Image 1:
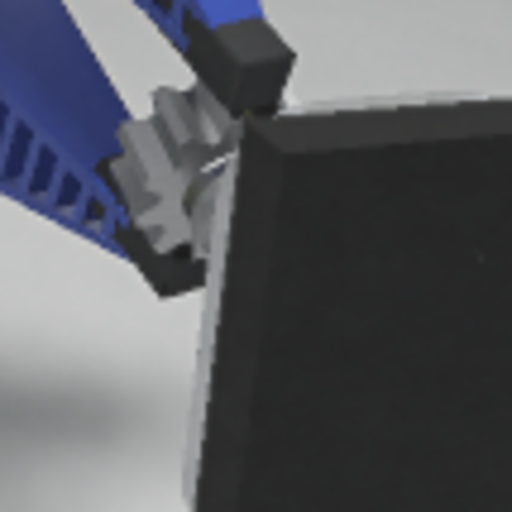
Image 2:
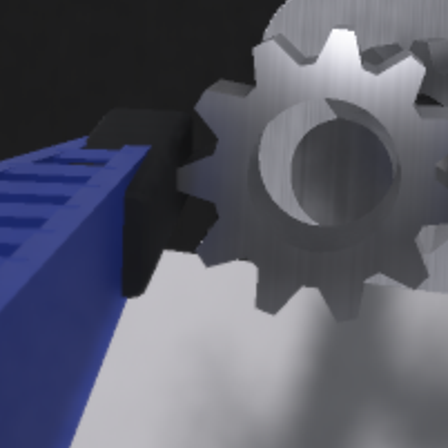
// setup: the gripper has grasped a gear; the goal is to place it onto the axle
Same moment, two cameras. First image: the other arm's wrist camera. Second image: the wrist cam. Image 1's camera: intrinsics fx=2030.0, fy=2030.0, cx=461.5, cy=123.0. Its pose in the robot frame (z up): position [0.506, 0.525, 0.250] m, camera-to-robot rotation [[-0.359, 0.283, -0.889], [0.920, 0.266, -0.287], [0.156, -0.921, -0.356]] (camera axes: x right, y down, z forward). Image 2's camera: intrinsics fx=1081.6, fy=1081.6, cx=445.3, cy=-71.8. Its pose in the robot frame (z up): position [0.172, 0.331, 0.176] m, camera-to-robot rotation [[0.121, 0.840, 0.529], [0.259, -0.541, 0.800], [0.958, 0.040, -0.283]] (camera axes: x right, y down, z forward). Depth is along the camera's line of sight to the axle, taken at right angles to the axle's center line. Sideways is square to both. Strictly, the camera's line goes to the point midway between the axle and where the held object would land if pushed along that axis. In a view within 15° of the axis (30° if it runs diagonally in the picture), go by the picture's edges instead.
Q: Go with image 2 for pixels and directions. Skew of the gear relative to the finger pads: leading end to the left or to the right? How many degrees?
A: 0.0 degrees
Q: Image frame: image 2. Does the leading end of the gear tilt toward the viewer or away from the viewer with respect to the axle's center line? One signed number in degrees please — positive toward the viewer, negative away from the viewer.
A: -18.5
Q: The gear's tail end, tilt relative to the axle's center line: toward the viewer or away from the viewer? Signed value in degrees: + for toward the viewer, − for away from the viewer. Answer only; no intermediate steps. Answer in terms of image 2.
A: 18.5
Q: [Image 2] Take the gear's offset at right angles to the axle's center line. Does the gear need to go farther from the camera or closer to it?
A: Farther from the camera, by 2.1 mm.
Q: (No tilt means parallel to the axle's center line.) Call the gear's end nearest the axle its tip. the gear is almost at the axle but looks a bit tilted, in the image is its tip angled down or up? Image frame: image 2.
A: its tip is angled up.
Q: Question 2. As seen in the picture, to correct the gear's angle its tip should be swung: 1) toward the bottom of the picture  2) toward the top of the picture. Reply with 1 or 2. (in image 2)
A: 1
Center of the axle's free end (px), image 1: [231, 213]
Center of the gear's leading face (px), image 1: [232, 189]
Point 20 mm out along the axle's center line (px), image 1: [172, 158]
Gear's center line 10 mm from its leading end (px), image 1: [207, 142]
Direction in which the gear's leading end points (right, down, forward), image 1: [0.44, 0.68, -0.59]
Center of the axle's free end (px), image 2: [341, 175]
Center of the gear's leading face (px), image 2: [328, 156]
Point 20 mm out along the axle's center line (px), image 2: [266, 207]
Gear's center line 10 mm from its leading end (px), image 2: [325, 172]
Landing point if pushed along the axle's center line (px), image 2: [349, 148]
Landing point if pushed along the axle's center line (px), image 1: [251, 206]
